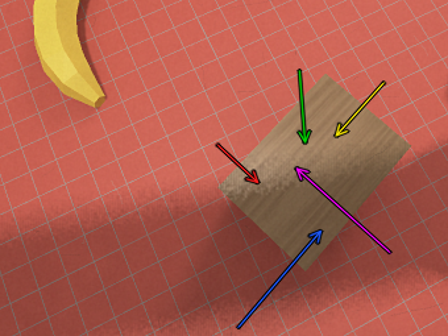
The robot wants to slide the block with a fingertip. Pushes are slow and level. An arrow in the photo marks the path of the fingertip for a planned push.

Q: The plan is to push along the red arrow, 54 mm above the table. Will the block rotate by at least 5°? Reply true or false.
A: true
